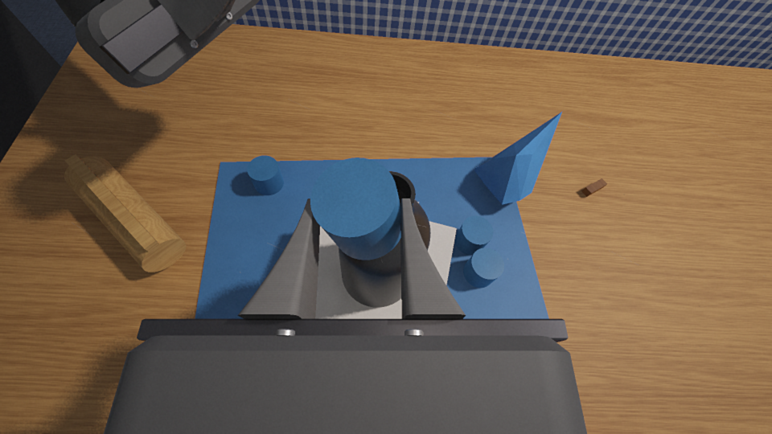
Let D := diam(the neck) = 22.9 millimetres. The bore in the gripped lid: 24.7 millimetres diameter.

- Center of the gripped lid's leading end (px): x=367, y=225
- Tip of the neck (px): x=390, y=191
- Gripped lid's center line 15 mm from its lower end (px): x=360, y=210
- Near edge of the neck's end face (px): x=388, y=212
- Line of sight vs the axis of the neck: 31.4°
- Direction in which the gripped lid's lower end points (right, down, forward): [0.13, 0.38, 0.92]
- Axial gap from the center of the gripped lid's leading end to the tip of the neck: 6.1 mm
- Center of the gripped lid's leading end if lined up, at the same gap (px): x=391, y=184
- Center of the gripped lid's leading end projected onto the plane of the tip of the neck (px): x=367, y=231
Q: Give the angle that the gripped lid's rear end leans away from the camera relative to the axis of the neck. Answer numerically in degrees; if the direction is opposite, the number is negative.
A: -5.7
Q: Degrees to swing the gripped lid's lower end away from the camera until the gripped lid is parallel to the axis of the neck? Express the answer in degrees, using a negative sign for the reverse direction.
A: -5.7
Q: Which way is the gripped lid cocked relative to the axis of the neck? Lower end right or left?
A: Right
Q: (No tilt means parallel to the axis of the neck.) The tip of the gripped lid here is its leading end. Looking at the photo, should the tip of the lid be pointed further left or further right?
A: It should be pointed further left.
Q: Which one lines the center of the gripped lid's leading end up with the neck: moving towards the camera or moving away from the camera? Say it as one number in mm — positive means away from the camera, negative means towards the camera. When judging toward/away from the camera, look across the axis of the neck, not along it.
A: 21.0
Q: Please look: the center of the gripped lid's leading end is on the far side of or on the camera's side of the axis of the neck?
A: Camera's side
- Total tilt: 12.6°
